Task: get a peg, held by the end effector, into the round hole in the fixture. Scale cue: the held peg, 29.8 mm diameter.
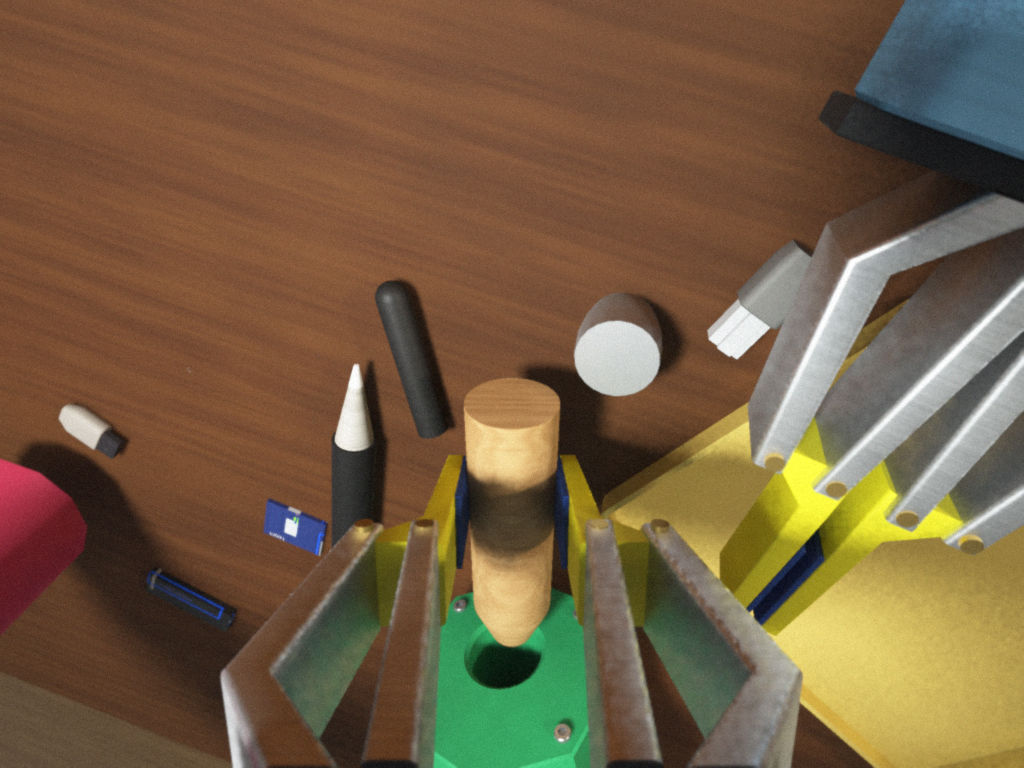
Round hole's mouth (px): (504, 650)
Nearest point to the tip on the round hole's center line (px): (499, 632)
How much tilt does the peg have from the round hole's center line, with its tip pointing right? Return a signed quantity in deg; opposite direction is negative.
-10
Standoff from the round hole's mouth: 11 mm
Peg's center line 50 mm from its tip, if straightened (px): (487, 535)
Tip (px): (511, 628)
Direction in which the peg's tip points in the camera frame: [0.00, 0.86, 0.51]
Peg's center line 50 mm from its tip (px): (511, 538)
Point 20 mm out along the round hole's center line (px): (495, 616)
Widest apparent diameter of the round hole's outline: 76 px
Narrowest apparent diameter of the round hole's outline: 63 px
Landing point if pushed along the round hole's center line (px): (516, 645)
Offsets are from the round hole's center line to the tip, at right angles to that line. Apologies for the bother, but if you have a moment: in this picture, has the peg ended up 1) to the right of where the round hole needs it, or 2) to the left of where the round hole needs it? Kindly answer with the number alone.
1
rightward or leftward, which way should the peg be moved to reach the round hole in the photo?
leftward
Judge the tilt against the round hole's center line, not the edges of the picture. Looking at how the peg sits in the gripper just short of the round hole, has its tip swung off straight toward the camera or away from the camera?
Its tip has swung 5° away from the camera.
